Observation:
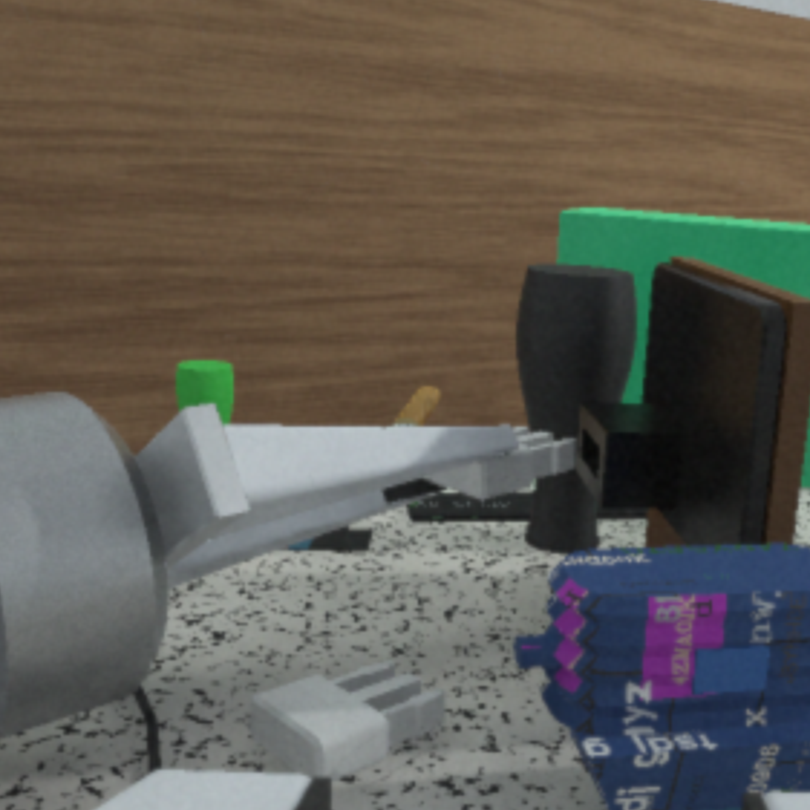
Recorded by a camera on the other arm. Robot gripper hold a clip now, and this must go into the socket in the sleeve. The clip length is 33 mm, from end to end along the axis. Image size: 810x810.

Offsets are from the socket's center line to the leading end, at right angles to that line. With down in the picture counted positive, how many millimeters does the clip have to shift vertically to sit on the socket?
1 mm

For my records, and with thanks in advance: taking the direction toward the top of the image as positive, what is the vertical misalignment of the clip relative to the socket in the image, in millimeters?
+1 mm

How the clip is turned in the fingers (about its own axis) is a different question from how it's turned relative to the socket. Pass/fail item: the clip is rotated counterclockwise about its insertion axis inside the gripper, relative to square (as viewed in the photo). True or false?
False

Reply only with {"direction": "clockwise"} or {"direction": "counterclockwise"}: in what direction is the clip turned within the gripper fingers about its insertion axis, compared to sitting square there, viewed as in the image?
{"direction": "clockwise"}

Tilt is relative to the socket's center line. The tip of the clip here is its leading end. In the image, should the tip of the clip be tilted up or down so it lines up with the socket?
down

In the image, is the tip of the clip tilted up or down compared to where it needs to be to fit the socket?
up

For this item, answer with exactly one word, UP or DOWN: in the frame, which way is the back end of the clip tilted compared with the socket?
DOWN

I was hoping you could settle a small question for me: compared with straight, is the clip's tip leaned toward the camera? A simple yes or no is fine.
No
